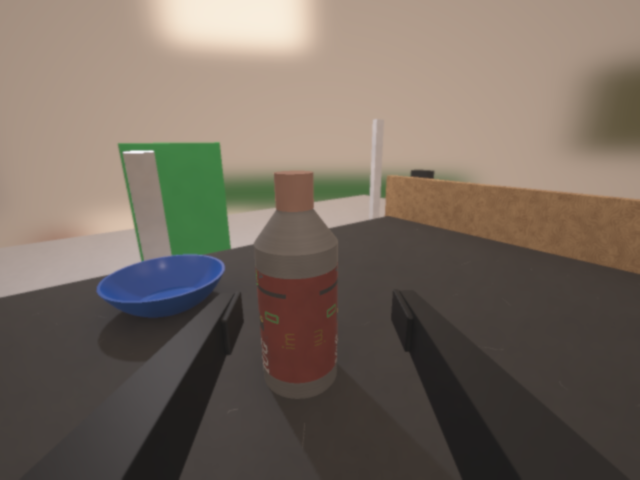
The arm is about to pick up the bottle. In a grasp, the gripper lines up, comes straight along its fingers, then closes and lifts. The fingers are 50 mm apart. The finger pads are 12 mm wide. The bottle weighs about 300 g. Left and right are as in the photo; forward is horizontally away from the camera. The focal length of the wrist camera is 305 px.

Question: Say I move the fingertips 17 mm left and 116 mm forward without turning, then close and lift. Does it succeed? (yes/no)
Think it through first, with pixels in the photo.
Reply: Open fingertips: (258, 222) and (330, 221)
Their height above the table: 138 mm
Way in: clear.
The fingers overlap it by 9 mm from their tips.
They meet a corner or a slope.
That's too steep for friction to hold.
Answer: no
